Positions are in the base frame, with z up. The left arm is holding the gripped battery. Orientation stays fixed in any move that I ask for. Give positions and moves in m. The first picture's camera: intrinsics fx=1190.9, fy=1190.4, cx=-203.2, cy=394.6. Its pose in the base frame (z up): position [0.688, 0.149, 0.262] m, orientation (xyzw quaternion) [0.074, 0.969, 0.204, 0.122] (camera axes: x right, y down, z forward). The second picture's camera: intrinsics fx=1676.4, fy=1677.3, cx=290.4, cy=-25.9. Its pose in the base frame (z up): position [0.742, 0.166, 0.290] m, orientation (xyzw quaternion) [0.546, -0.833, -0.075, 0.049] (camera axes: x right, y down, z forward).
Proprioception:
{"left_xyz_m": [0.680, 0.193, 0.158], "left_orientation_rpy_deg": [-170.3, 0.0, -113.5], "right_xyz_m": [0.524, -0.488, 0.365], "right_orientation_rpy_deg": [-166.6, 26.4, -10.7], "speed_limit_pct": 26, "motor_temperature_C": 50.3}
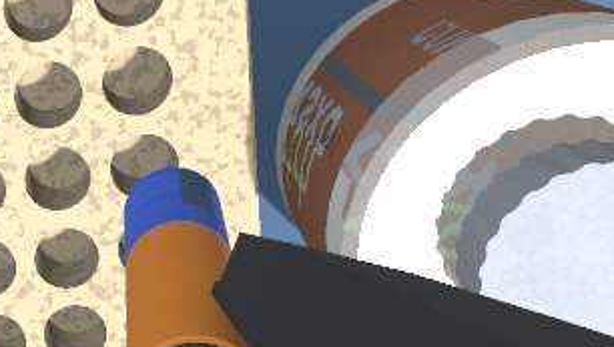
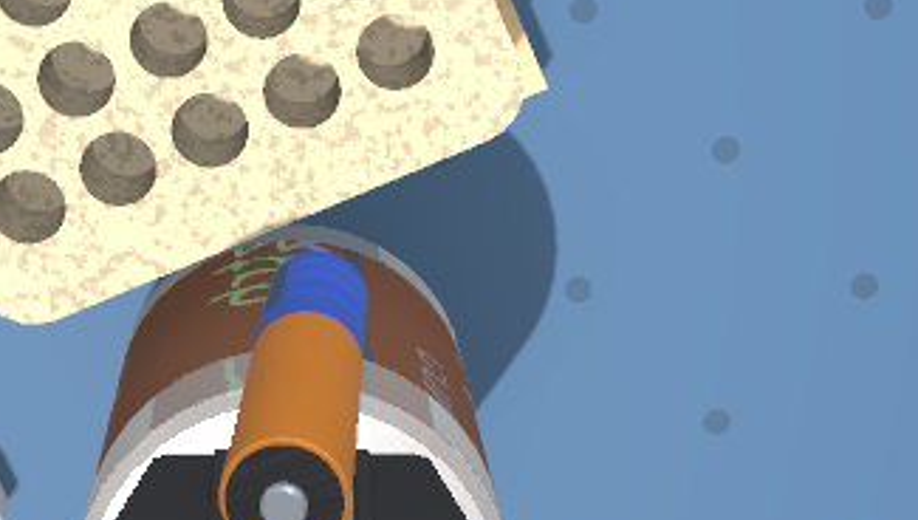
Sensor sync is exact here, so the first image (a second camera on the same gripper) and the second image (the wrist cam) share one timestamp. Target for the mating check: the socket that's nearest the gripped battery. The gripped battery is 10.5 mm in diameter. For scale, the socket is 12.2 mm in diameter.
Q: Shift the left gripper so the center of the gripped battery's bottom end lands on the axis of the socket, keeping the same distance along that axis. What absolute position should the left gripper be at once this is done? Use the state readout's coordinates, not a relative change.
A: [0.680, 0.194, 0.158]
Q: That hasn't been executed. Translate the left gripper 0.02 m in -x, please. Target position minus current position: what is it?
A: [-0.020, 0.000, 0.000]
